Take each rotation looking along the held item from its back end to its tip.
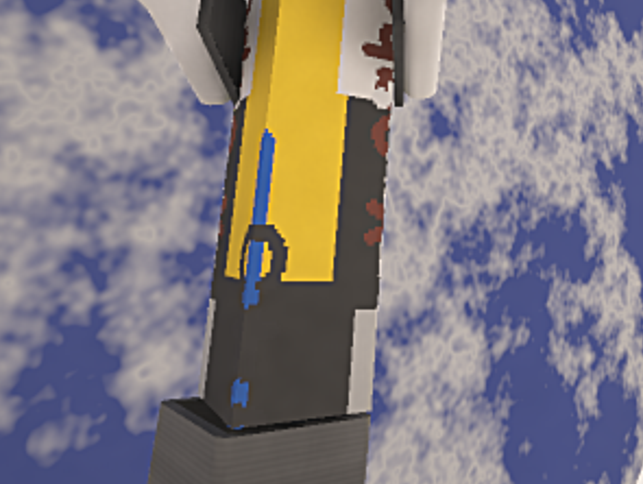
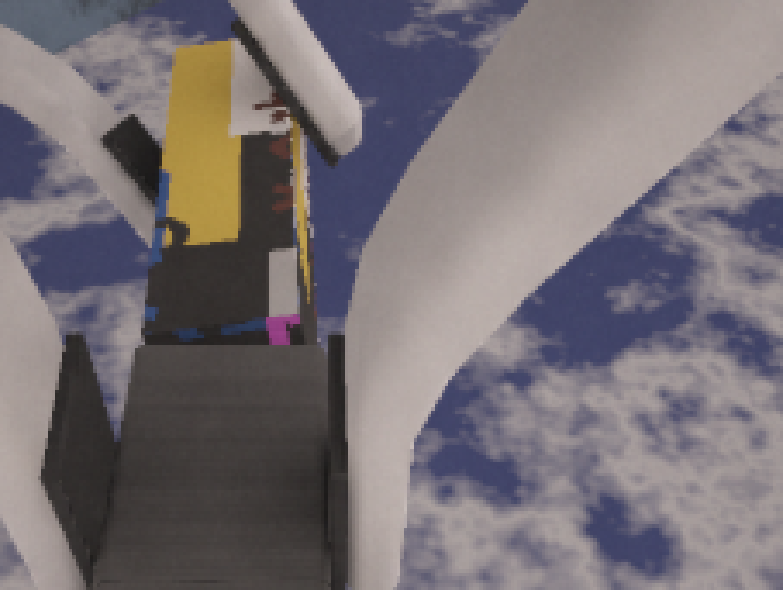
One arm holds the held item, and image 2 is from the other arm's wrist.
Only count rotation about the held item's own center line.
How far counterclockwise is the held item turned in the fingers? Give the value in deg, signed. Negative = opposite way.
28
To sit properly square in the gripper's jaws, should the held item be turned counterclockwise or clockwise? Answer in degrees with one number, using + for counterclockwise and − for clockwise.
-28
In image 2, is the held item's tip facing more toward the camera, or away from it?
Toward
